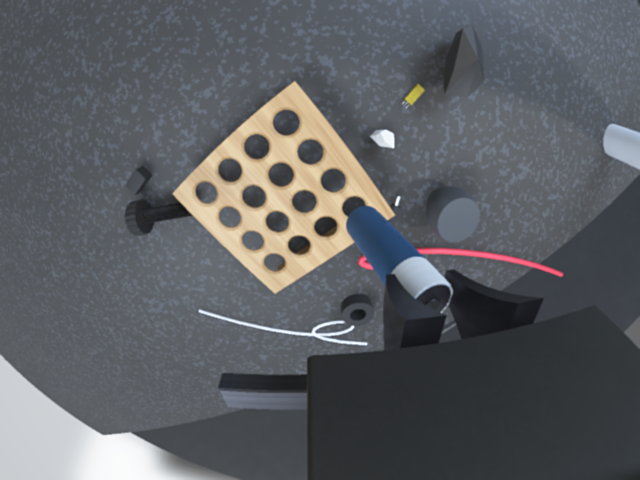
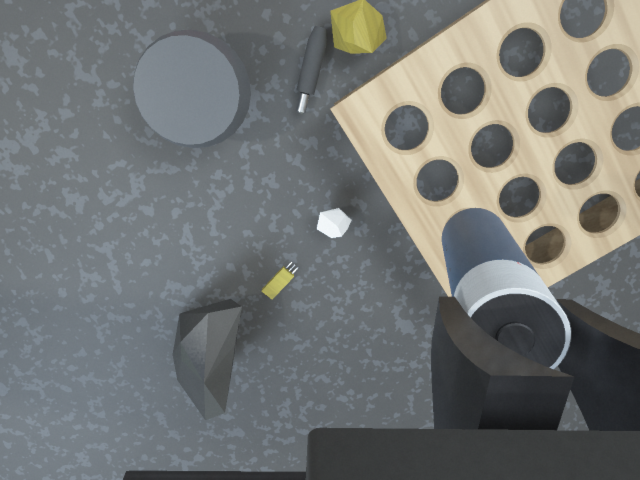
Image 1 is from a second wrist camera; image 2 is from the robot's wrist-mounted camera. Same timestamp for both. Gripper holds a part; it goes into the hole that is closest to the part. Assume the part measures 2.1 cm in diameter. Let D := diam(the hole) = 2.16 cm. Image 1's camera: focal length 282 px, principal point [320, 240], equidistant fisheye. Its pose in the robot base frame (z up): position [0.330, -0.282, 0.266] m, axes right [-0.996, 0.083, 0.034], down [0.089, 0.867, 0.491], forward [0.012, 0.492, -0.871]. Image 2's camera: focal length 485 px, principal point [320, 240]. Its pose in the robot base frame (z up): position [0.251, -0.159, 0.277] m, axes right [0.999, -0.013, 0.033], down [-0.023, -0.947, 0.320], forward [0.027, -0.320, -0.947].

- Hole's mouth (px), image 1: [333, 181]
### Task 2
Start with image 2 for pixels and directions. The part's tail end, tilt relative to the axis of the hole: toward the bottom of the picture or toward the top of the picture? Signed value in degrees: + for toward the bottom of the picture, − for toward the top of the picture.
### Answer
-2
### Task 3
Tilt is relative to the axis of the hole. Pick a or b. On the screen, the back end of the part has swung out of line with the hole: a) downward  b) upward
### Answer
b
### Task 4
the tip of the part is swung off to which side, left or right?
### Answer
right
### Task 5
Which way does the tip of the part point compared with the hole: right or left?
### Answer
Right
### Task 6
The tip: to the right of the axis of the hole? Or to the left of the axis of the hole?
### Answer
Left
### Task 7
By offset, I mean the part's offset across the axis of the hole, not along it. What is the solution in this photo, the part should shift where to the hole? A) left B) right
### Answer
B
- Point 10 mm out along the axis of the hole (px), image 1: [334, 185]
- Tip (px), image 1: [363, 222]
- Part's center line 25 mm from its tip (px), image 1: [382, 244]
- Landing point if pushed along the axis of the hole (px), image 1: [345, 178]
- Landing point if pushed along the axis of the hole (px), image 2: [417, 185]
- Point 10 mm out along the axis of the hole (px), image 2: [444, 186]
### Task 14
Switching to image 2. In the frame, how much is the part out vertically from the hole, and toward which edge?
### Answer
1.6 mm, toward the bottom edge
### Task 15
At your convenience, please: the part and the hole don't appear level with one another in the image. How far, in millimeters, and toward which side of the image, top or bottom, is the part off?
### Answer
Toward the bottom, 1.6 mm
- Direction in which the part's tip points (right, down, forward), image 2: [0.18, -0.29, 0.94]
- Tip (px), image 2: [473, 238]
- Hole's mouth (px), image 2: [438, 181]
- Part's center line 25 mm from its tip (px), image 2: [483, 262]
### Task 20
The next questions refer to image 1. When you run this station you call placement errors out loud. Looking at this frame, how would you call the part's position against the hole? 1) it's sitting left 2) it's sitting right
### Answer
2
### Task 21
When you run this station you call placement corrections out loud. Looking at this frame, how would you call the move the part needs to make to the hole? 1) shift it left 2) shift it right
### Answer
1
